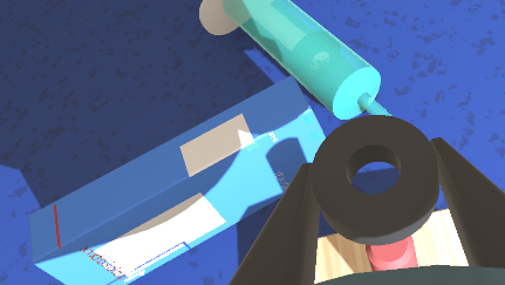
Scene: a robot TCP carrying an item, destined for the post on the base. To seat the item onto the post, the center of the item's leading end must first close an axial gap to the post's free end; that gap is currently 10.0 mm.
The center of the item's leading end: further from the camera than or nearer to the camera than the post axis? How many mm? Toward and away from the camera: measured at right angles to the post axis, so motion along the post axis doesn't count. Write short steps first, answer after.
Leading end at (377, 185), post at (388, 243)
Gap along the axis ≈ 10.0 mm
Pushed straight on, it lands at (383, 206)
Its miss has a component of 36.5 px further from the camera
Scale that way ≈ 4.36 px/mm
Offset = 36.5 / 4.36 = 8.4 mm
=> further, 8.4 mm

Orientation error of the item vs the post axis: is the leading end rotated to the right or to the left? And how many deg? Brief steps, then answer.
Leading end at (377, 185)
10 mm back along its center line: (371, 161)
If it were straight, that would be at (371, 161)
The difference has a component of 0.0 px to the left
At about 4.93 px/mm, that's 0.0 / 4.93 = 0.0 mm
Its tail end leans asin(0.0 / 10) = 0° that way
=> 0°

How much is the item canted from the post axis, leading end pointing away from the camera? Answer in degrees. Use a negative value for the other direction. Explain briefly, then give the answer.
Leading end at (377, 185)
10 mm back along its center line: (371, 161)
If it were straight, that would be at (371, 161)
The difference has a component of 0.0 px further from the camera
At about 4.38 px/mm, that's 0.0 / 4.38 = 0.0 mm
Its tail end leans asin(0.0 / 10) = 0° that way
=> 0

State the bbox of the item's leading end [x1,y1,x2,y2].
[317, 132, 439, 245]

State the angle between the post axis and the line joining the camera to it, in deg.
24°

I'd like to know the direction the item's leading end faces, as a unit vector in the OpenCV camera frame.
[0.17, 0.69, 0.70]

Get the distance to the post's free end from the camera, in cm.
14.2 cm
